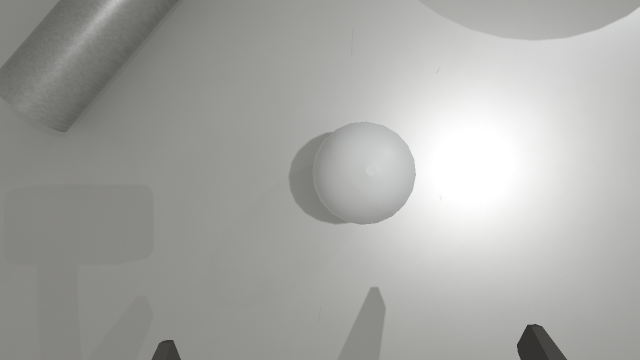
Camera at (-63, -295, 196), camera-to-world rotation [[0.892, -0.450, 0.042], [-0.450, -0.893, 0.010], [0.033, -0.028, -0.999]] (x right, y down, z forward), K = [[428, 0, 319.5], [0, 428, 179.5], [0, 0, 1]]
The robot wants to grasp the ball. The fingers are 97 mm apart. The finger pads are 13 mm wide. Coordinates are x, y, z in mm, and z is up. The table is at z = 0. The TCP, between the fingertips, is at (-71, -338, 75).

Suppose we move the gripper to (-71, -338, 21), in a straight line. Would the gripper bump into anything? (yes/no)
no

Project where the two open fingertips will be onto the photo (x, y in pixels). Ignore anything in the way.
(217, 300) and (455, 291)

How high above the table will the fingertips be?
21 mm
